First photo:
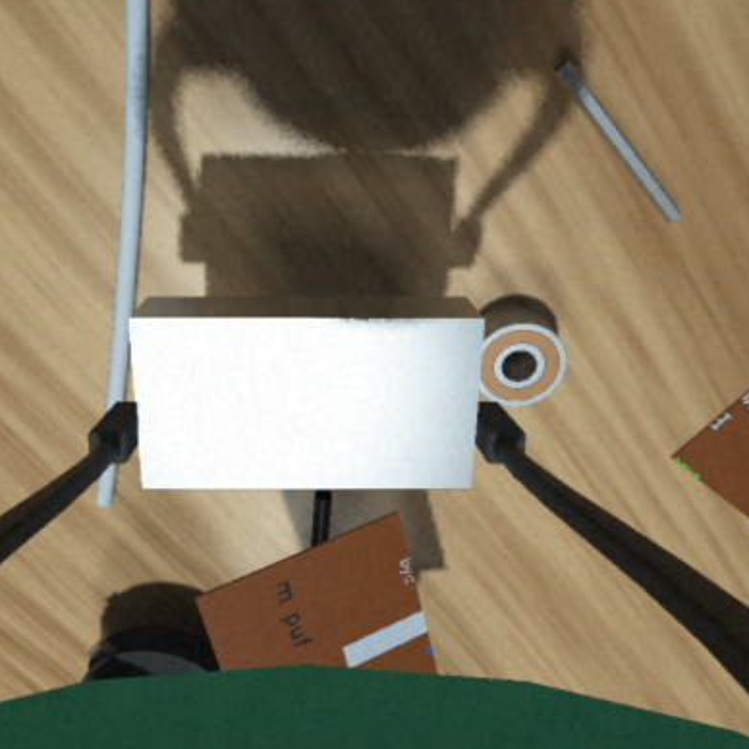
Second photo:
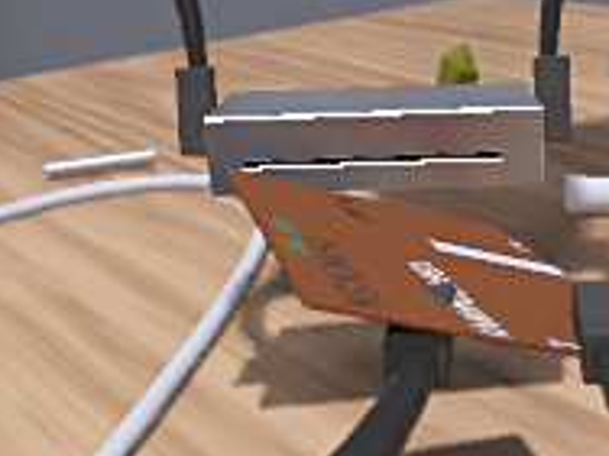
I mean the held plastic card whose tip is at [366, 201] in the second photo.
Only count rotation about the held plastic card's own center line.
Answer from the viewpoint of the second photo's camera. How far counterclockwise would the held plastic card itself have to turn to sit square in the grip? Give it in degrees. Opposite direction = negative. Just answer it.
18
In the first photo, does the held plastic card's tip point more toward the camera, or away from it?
Toward
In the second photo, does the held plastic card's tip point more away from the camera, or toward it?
Away
